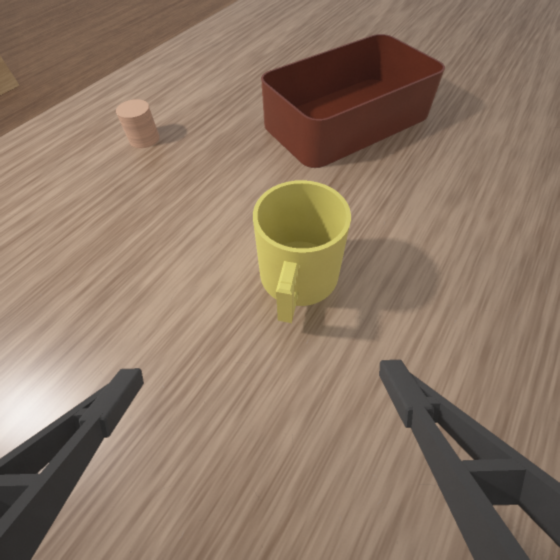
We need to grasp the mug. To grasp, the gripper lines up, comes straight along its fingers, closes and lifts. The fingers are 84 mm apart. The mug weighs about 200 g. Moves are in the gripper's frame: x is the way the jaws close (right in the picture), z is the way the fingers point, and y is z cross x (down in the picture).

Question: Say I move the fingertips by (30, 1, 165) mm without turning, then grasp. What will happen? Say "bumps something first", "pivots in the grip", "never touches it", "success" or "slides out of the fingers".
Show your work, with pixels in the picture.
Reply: Open fingertips: (256, 263) and (359, 259)
Their height above the table: 53 mm
Way in: clear.
The fingers overlap it by 27 mm from their tips.
Width at the pads: 35 mm
Once gripped, the pads press on it head-on.
Weight: about 200 g
Center of mass: (298, 255)
The pads can hold that.
Answer: success
